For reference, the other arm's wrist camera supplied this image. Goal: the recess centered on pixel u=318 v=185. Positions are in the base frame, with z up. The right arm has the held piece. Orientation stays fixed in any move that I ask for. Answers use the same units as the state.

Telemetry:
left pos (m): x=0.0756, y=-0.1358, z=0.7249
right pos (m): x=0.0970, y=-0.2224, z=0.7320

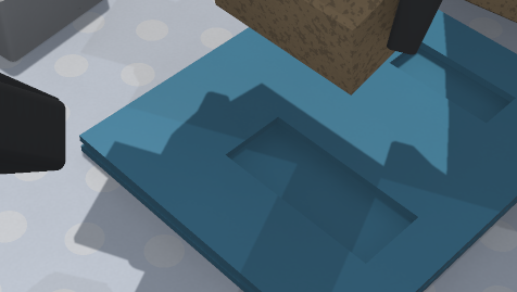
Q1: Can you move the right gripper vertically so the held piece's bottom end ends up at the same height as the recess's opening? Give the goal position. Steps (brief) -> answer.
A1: Now at x=0.0970, y=-0.2224, z=0.7320
Move by x=0.0000, y=0.0000, z=-0.0258
x: 0.0970 + 0.0000 = 0.0970
y: -0.2224 + 0.0000 = -0.2224
z: 0.7320 - 0.0258 = 0.7062
Answer: x=0.0970, y=-0.2224, z=0.7062
